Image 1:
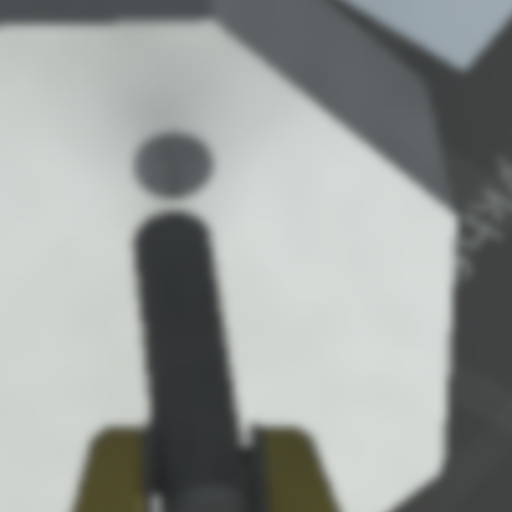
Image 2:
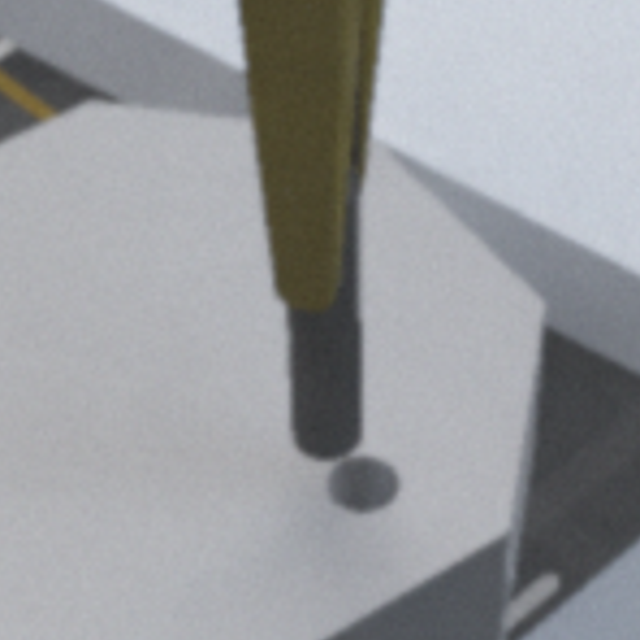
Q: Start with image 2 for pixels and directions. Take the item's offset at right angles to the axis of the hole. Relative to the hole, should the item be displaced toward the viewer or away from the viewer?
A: Toward the viewer
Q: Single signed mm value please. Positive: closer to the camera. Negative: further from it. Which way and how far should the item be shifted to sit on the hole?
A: 1
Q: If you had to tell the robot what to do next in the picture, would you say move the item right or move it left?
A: I'd say move it right.
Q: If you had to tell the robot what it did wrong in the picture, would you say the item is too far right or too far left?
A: I'd say it's too far left.
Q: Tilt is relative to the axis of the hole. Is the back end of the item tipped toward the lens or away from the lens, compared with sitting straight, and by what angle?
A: Toward the lens, 3°
